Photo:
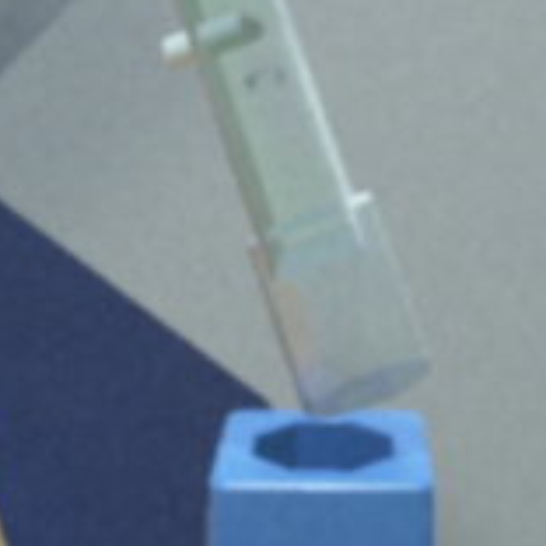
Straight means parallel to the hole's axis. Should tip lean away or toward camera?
away
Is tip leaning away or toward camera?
toward
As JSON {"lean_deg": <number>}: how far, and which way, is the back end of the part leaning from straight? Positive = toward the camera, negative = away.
{"lean_deg": -2}
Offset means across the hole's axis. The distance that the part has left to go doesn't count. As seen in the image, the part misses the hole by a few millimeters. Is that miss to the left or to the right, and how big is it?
To the right, 4.4 mm
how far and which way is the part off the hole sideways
4.4 mm right
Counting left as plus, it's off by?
-4.4 mm
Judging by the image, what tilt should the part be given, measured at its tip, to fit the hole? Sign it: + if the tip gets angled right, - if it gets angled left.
-21°
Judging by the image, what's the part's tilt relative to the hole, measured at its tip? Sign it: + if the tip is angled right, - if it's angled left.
21°
